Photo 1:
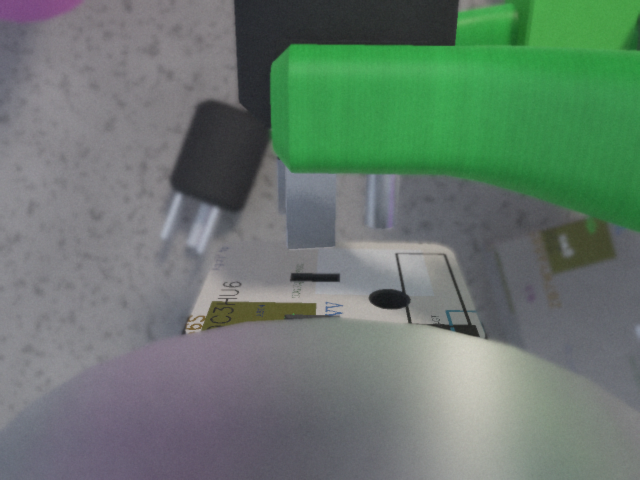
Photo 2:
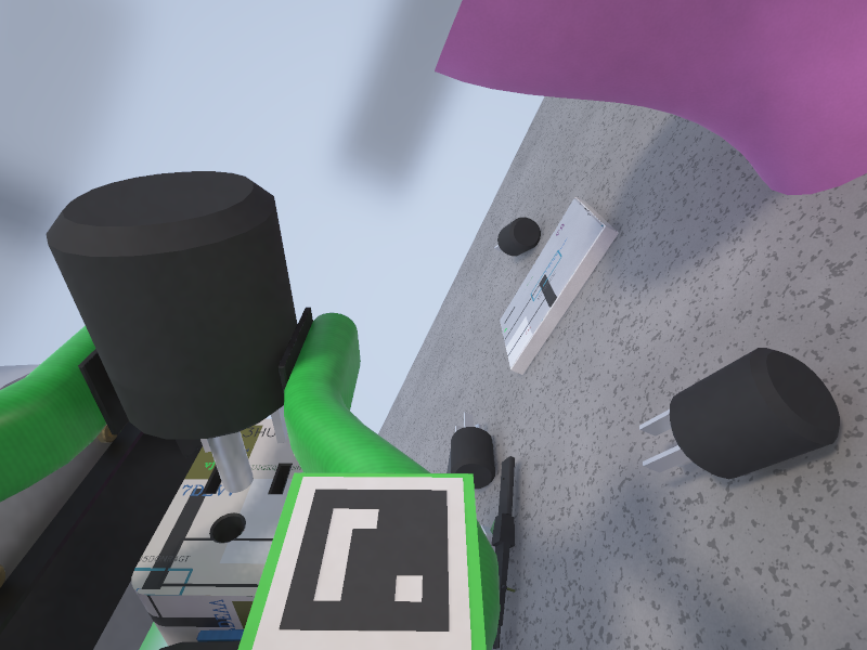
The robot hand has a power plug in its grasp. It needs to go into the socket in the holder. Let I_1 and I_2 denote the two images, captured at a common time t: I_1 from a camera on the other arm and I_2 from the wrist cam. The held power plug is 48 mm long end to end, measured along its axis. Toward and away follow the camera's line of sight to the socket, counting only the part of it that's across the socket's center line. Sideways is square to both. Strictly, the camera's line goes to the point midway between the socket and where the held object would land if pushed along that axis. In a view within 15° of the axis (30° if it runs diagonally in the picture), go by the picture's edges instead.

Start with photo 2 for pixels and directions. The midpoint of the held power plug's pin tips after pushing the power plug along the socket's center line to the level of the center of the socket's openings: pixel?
(255, 493)

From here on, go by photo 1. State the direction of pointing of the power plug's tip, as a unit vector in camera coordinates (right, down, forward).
[-0.01, 0.91, 0.42]

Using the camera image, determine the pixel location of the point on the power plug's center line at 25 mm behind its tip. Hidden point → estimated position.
(344, 44)

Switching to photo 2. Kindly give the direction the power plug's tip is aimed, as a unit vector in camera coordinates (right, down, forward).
[0.00, 0.84, 0.54]

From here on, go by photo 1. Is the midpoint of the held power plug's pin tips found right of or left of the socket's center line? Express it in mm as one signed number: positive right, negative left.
-2

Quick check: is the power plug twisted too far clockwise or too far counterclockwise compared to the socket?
counterclockwise

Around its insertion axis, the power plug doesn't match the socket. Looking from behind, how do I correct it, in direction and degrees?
Clockwise by 10°

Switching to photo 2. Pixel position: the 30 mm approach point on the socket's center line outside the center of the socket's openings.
(197, 373)

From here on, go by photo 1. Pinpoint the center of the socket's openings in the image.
(349, 298)

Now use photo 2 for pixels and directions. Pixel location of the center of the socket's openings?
(239, 499)

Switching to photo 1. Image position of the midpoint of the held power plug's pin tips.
(340, 227)

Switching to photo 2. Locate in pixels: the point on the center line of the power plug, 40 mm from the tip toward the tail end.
(182, 250)

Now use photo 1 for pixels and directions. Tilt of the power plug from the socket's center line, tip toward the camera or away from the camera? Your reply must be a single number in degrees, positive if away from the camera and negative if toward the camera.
0

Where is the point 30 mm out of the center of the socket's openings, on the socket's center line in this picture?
(355, 88)

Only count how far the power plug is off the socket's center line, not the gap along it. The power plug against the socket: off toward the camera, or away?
away

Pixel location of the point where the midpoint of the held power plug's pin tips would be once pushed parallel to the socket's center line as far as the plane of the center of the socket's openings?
(338, 289)

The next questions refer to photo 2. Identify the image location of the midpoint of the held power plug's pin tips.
(244, 456)
